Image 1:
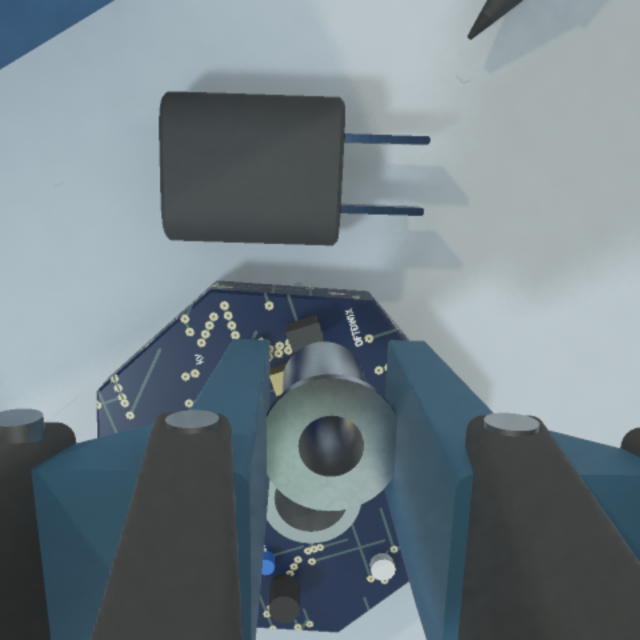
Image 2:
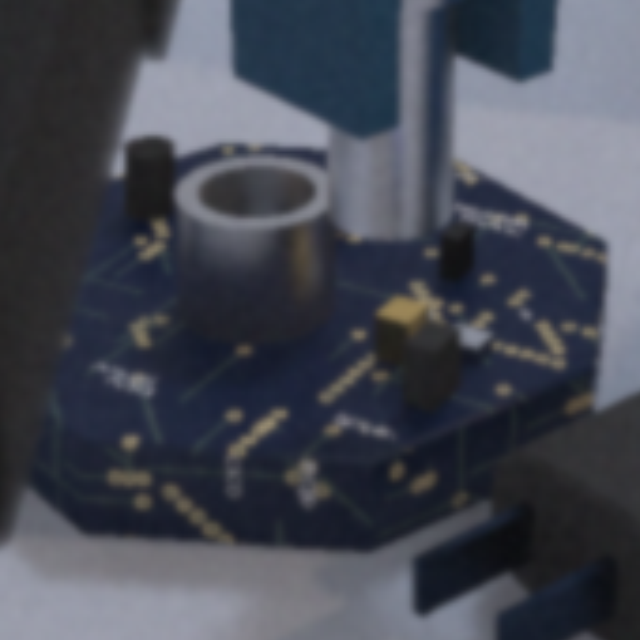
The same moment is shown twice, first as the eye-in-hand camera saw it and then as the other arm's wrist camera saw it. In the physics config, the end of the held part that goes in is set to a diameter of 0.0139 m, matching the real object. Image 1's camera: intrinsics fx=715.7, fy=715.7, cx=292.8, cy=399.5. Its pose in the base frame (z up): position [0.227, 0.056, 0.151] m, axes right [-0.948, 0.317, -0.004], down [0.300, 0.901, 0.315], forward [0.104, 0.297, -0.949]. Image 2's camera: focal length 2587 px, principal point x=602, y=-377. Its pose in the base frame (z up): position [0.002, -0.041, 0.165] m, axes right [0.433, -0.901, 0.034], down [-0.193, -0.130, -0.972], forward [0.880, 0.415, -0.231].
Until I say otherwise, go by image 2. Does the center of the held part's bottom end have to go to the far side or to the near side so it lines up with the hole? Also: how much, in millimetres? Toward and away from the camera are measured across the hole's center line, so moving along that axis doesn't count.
20.8 mm to the far side

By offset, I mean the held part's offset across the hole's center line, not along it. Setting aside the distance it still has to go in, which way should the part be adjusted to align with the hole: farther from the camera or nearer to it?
Farther

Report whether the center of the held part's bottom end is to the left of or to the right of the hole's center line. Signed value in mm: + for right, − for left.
+15.3

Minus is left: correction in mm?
-15.3 mm

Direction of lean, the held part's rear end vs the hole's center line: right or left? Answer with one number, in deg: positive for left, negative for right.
0.0
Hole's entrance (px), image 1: x=311, y=498
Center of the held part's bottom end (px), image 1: x=323, y=381
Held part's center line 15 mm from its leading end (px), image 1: x=326, y=410
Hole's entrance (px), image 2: x=257, y=191
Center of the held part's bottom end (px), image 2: x=390, y=211
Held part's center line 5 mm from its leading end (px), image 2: x=390, y=169
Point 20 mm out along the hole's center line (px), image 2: x=257, y=35
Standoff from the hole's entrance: 7.5 mm
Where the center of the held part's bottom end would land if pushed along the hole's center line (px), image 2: x=389, y=272
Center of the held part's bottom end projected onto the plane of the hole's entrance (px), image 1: x=321, y=369
